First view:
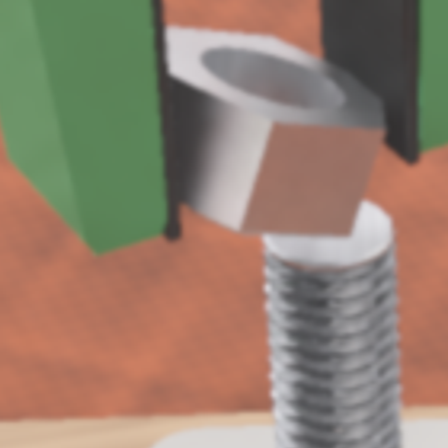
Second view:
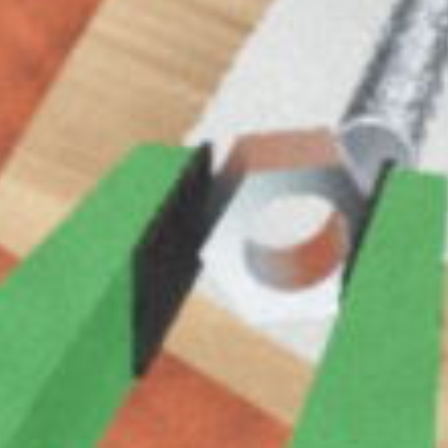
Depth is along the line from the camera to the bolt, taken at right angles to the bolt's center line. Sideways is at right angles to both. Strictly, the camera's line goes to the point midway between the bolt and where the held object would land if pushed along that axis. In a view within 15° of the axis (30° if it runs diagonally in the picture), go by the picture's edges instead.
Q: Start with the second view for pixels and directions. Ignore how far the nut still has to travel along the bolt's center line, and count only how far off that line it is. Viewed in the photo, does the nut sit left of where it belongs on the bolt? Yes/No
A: Yes
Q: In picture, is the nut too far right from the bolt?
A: No
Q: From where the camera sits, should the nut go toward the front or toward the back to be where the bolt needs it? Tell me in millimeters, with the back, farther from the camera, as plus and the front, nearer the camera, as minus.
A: -3.3 mm
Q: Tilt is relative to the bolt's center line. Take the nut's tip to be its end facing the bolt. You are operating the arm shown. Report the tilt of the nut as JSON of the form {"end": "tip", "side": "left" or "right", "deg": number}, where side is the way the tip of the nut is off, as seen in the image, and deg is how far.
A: {"end": "tip", "side": "left", "deg": 20.3}
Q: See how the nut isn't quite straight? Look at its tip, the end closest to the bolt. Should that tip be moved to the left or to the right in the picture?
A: Right
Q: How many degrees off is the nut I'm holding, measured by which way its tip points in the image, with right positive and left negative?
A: -20.3°
